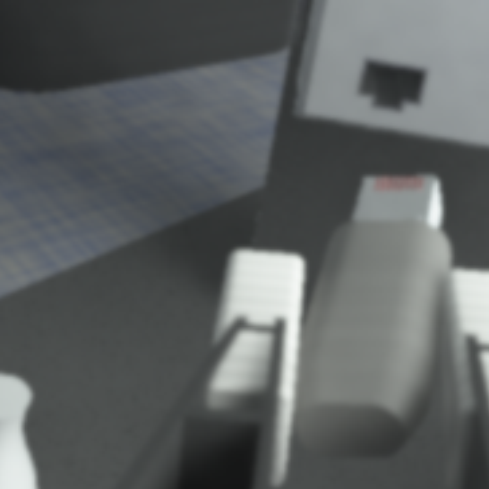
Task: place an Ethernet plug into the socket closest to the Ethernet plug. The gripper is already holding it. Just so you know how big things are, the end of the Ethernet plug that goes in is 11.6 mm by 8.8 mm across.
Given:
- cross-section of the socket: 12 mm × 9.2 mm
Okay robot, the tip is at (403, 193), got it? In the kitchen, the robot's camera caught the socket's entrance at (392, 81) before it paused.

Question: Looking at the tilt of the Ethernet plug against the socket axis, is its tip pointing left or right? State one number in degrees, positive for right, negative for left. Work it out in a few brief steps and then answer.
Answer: Tip at (403, 193)
50 mm back along its center line: (351, 426)
If it were straight, that would be at (419, 403)
The difference has a component of 69.8 px left
At about 8.33 px/mm, that's 69.8 / 8.33 = 8.4 mm
Its back end leans asin(8.4 / 50) = 10° that way, so its tip points right
=> +10
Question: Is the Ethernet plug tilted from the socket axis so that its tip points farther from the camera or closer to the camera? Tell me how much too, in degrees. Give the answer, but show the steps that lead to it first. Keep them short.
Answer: Tip at (403, 193)
50 mm back along its center line: (351, 426)
If it were straight, that would be at (419, 403)
The difference has a component of 22.8 px farther from the camera
At about 6.99 px/mm, that's 22.8 / 6.99 = 3.3 mm
Its back end leans asin(3.3 / 50) = 4° that way, so its tip points closer to the camera
=> Closer, 4°
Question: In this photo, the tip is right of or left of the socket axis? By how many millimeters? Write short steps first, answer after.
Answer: Tip at (403, 193), socket at (392, 81)
Gap along the axis ≈ 48.2 mm
Pushed straight in, it lands at (393, 74)
Its miss has a component of 1.8 px right
Scale that way ≈ 4.96 px/mm
Offset = 1.8 / 4.96 = 0.4 mm
=> Right, 0.4 mm
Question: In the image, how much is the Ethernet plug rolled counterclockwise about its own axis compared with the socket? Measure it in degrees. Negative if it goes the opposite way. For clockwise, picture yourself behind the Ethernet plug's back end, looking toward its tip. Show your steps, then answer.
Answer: Across its tip, its midline runs from (367, 194) to (438, 193)
Matched to the socket, that would run from (368, 185) to (438, 202)
So it's rolled about 18° counterclockwise
=> +18
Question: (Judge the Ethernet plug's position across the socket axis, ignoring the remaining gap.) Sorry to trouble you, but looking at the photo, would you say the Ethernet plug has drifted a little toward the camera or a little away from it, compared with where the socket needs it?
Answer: toward
